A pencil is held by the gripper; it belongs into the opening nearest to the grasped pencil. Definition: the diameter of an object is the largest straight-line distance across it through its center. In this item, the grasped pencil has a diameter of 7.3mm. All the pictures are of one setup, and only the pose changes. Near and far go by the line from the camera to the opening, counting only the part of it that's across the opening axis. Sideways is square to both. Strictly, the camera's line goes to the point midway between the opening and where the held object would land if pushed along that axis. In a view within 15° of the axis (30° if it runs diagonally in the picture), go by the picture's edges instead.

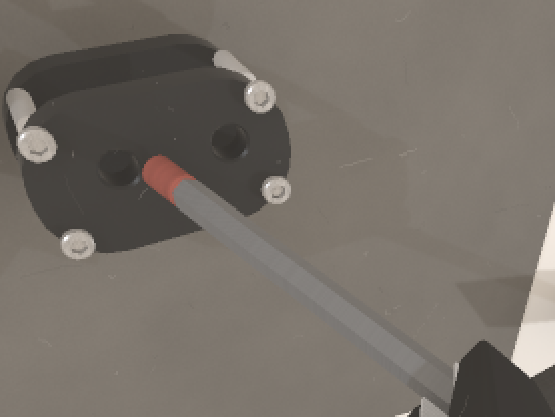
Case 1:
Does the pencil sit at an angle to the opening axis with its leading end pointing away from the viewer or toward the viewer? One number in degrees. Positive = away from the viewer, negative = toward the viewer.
-11
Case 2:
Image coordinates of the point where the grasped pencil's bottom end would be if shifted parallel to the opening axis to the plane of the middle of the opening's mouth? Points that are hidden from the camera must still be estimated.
(152, 165)

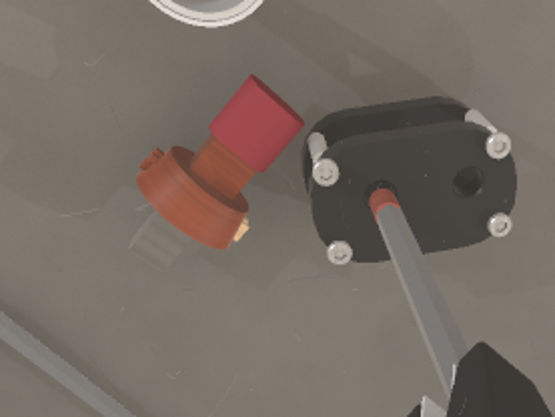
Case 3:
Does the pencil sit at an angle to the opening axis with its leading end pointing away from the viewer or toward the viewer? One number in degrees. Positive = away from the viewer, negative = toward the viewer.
0
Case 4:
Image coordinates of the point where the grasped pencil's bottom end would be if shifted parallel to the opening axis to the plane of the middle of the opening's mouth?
(380, 196)

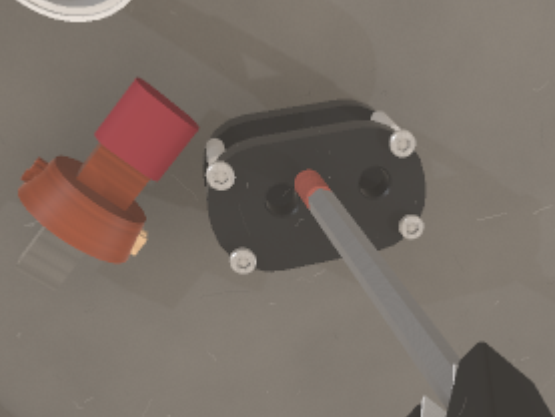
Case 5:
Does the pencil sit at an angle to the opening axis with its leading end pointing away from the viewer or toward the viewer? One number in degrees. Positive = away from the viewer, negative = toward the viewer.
-9
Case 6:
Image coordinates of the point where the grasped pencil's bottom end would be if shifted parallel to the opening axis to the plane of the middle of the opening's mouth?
(305, 178)

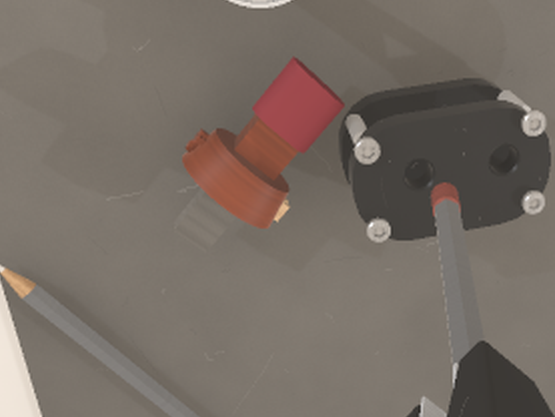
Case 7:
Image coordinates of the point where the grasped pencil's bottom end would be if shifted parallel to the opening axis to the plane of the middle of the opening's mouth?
(435, 180)

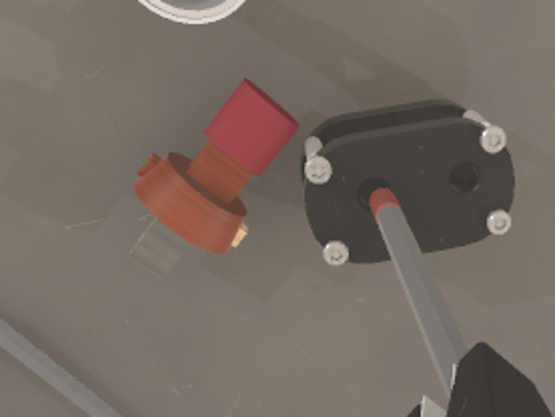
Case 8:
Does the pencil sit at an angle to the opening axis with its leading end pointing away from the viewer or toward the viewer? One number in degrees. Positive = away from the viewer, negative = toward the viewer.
-5
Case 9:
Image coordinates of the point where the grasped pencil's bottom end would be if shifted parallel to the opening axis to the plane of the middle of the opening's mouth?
(381, 199)

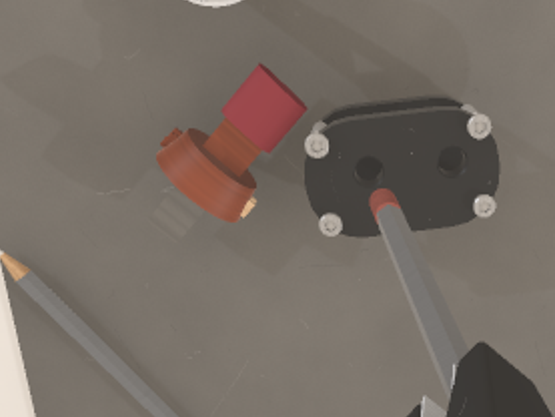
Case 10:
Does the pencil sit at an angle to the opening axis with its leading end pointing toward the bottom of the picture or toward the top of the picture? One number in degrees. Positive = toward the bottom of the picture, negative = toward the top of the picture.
-7
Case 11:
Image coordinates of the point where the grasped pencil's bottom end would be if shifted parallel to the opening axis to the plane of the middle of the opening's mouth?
(379, 181)

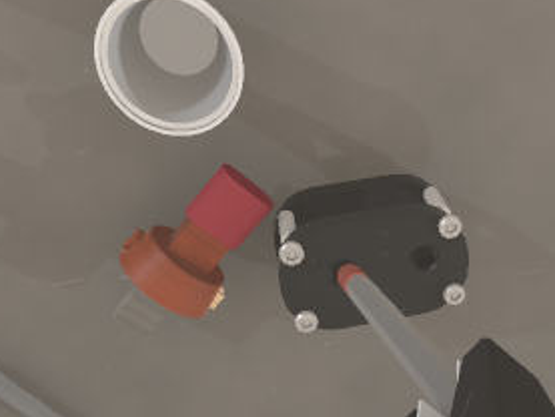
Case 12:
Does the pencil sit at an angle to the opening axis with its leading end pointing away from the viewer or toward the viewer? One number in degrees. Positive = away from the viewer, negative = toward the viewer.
11
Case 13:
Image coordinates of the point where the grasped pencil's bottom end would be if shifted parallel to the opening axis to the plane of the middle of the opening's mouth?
(343, 257)

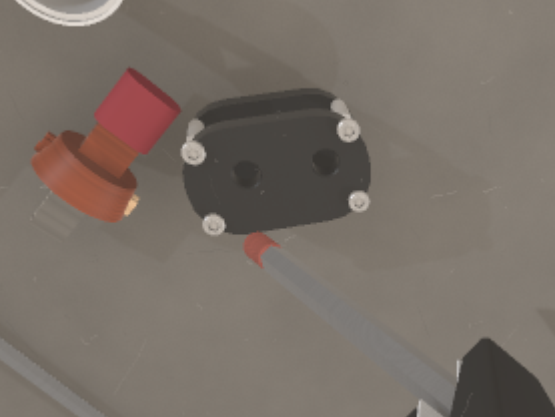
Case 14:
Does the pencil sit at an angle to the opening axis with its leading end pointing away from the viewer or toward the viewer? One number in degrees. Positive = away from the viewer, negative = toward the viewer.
6
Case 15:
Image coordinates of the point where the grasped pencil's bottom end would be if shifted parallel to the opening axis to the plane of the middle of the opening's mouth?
(250, 178)
